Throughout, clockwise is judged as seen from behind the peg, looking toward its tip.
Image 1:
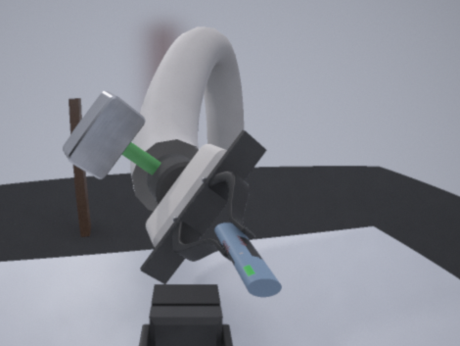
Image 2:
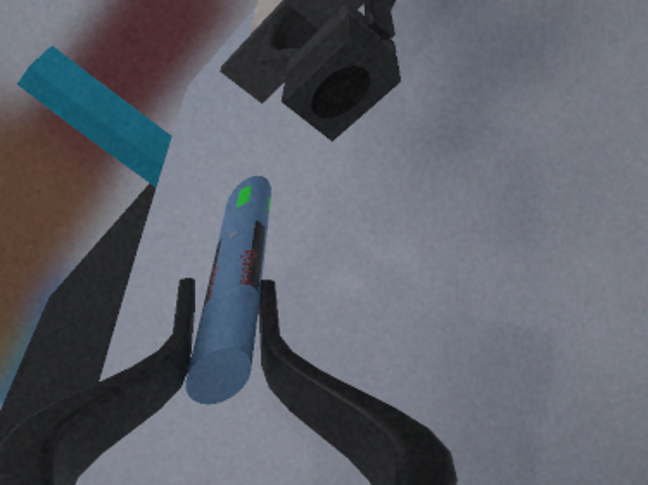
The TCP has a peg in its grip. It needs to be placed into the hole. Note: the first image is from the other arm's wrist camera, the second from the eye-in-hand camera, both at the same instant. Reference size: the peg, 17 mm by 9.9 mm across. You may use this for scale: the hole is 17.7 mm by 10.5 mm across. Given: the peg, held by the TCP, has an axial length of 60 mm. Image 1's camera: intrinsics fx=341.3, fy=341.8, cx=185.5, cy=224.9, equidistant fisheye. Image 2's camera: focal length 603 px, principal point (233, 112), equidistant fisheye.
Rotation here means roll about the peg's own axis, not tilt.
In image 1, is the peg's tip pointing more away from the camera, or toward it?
toward

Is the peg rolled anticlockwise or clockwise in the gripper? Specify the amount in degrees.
clockwise, 25.9°
